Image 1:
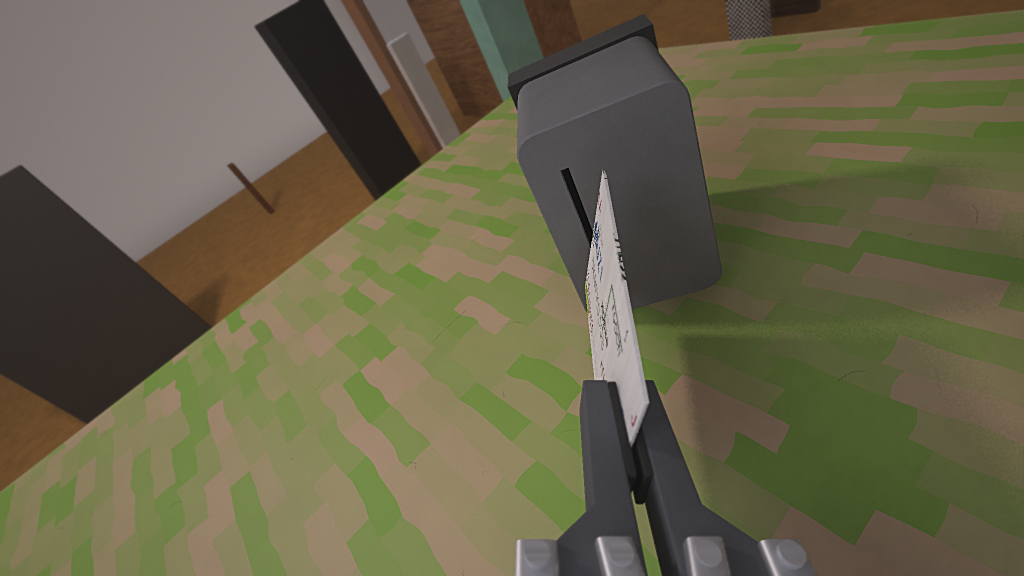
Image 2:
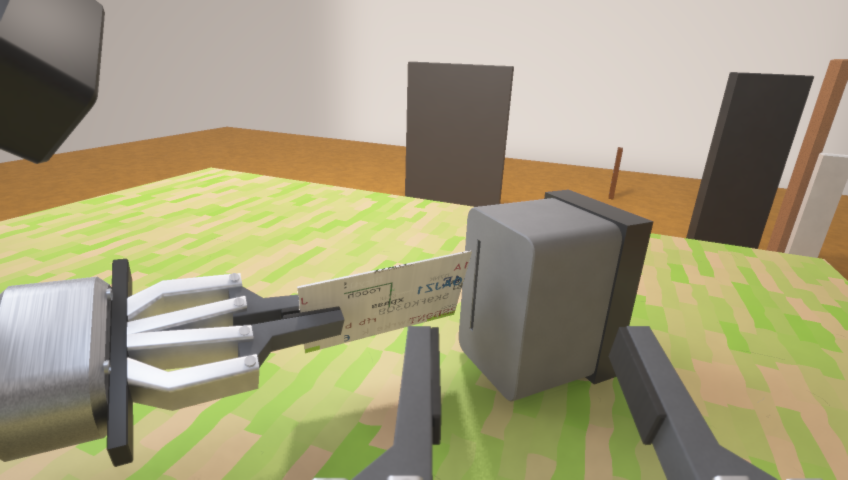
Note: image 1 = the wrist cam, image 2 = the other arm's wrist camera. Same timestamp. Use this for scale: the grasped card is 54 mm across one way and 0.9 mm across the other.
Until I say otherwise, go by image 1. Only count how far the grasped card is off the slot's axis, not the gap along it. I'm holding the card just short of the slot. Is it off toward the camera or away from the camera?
It's off toward the camera.

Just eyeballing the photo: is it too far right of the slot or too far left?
It's too far right.

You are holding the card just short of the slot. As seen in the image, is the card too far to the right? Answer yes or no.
Yes

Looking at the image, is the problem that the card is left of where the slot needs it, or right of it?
It's right of it.

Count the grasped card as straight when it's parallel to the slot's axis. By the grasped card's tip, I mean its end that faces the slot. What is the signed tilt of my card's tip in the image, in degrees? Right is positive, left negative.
2°

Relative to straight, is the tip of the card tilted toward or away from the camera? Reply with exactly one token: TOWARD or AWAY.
TOWARD

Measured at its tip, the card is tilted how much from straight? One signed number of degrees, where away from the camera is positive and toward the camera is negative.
-5°

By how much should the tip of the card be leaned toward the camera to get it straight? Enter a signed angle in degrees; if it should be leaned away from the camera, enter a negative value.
-5°

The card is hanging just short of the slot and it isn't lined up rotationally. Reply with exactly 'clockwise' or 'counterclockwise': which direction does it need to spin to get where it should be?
counterclockwise

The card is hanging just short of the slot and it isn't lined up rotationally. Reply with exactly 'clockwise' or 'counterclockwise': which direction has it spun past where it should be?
clockwise
